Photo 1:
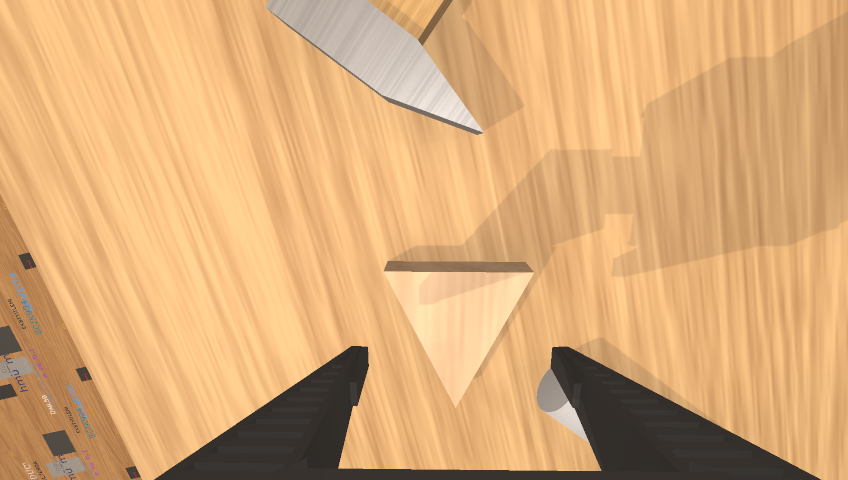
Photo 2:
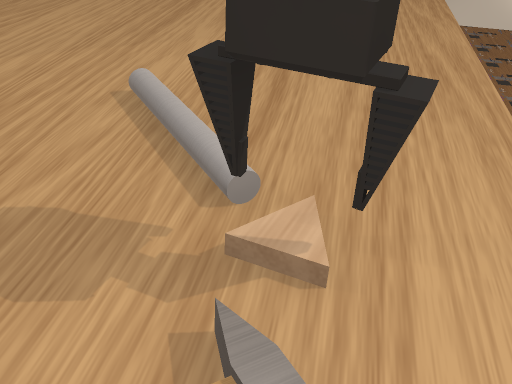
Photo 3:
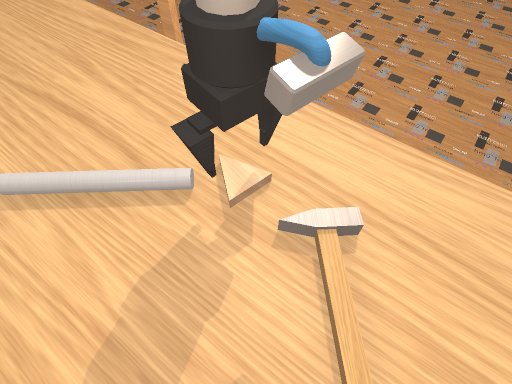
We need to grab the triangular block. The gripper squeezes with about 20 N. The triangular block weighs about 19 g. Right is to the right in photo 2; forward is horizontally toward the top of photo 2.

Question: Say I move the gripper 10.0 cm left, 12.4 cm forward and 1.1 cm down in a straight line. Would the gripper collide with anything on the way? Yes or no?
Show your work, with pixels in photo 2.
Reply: Path of the gripper's tip: (296, 188) to (155, 111)
Height above the table: 4.3 cm to 3.1 cm
Nothing is in the way.
Answer: No
